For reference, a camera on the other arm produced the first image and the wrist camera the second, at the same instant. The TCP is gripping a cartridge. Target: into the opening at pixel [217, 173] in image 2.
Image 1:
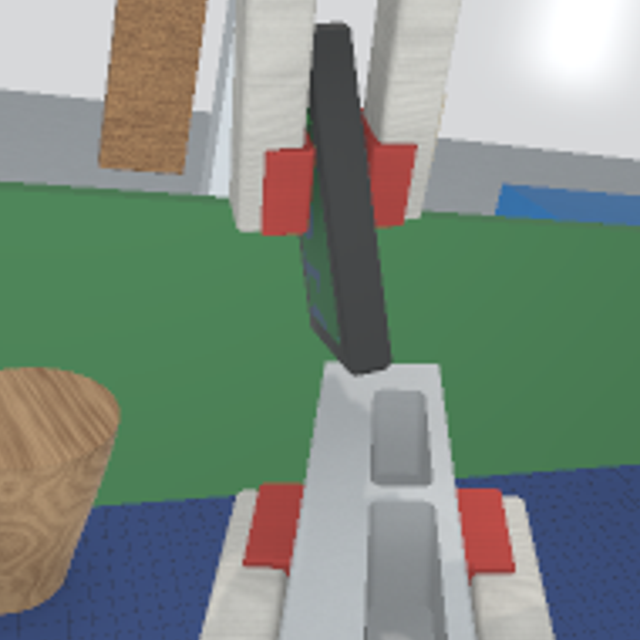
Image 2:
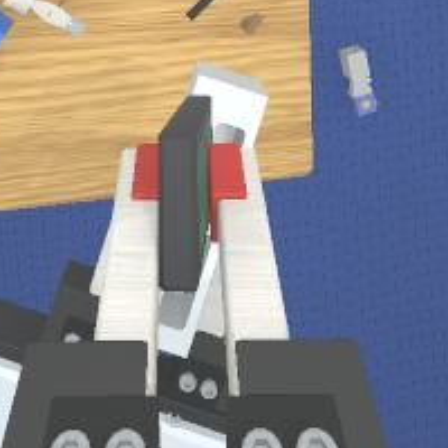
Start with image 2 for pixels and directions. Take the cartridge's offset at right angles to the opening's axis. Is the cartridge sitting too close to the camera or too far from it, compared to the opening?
Too close
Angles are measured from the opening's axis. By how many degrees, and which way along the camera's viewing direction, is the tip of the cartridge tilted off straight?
8° away from the camera
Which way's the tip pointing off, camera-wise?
Away from the camera.
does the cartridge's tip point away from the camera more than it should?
yes
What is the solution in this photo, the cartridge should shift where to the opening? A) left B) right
B
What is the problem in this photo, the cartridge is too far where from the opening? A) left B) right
A
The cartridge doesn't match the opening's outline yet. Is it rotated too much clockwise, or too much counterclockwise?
It's rotated too much counterclockwise.
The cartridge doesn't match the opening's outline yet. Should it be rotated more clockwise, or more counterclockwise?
It should be rotated more clockwise.
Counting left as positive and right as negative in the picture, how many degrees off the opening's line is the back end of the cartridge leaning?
5°
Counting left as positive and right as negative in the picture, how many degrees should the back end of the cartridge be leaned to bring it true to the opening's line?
-5°
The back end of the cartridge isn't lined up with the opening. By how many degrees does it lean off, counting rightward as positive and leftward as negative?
-5°
